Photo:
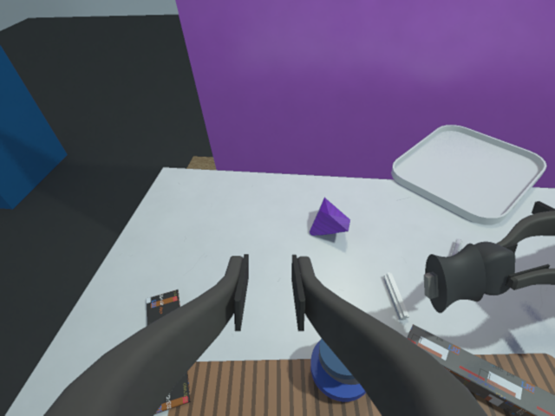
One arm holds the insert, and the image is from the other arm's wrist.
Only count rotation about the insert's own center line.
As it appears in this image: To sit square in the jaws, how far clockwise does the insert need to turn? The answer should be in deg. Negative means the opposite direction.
12
